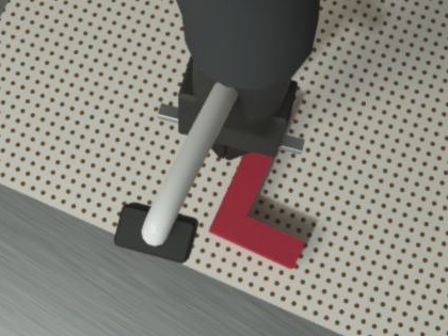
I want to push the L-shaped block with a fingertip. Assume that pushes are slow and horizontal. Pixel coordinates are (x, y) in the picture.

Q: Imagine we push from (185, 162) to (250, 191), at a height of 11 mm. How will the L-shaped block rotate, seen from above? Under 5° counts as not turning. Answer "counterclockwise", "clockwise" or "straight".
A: straight
